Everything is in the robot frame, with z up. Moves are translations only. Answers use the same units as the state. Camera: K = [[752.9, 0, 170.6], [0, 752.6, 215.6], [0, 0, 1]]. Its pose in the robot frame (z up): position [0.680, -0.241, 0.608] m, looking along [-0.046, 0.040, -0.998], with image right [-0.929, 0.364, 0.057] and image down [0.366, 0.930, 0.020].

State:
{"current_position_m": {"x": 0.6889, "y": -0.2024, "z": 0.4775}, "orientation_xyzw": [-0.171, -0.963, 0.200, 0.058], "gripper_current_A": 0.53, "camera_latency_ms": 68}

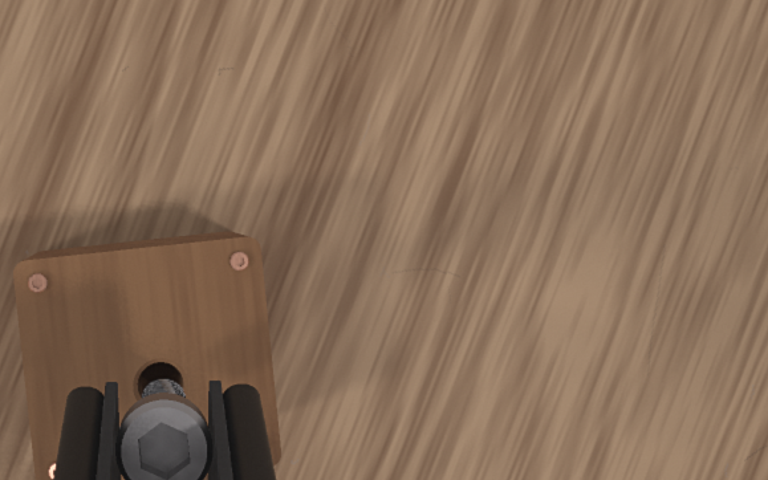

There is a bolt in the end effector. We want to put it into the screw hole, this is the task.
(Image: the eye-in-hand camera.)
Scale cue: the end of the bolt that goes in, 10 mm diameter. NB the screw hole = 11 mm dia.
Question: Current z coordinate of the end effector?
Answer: 0.4775
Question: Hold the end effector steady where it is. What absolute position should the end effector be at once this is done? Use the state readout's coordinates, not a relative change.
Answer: {"x": 0.6889, "y": -0.2024, "z": 0.4775}
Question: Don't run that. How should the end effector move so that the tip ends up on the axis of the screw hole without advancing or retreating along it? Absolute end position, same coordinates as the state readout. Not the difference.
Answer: {"x": 0.6889, "y": -0.2025, "z": 0.4775}
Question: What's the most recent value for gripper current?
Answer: 0.53 A
